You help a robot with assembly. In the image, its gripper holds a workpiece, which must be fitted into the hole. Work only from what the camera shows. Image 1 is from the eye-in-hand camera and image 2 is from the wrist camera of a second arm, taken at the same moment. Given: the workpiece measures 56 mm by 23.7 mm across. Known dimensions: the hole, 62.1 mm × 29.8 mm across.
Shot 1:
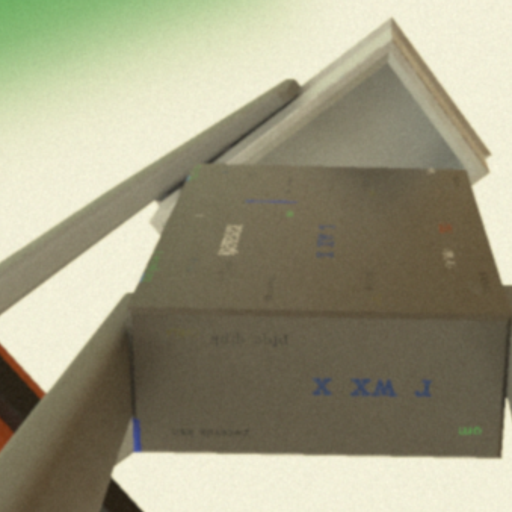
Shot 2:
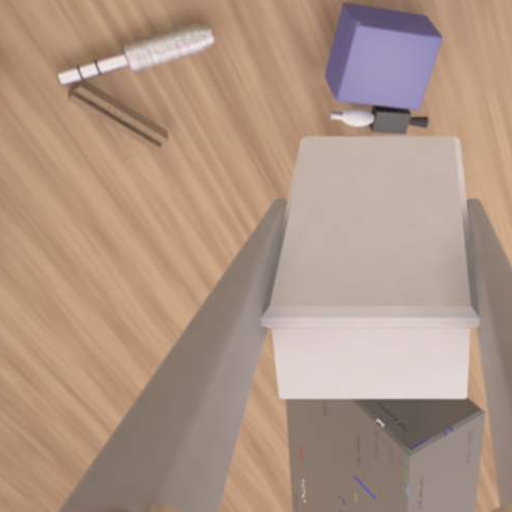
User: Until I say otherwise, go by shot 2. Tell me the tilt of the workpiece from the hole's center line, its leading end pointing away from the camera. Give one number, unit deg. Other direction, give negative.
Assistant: 0

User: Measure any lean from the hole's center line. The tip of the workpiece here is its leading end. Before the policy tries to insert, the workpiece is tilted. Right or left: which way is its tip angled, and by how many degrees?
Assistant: Right, 2 degrees

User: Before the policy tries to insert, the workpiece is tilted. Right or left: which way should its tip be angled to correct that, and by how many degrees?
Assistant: Left, 2 degrees

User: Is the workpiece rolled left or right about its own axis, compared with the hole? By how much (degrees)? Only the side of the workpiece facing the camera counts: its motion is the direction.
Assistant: 38 deg right

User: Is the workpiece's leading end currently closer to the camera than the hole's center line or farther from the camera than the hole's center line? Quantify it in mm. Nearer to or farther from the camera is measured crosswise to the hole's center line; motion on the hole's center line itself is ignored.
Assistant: 4.1 mm farther

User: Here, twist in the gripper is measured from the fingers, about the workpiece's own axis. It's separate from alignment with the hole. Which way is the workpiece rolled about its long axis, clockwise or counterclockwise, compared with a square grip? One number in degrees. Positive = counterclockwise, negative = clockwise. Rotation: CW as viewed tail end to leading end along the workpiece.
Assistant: -2
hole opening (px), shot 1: [318, 198]
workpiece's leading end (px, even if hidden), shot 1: [330, 220]
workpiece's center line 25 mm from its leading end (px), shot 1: [327, 259]
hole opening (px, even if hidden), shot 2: [378, 294]
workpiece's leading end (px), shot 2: [378, 367]
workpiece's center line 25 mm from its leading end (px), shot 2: [377, 436]
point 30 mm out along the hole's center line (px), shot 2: [380, 388]
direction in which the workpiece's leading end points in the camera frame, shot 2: [0.03, -0.84, -0.54]
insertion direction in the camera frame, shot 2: [0.00, -0.84, -0.54]
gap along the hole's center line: 26.5 mm
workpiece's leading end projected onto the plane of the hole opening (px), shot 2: [376, 284]
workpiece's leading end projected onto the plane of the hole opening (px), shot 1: [333, 189]
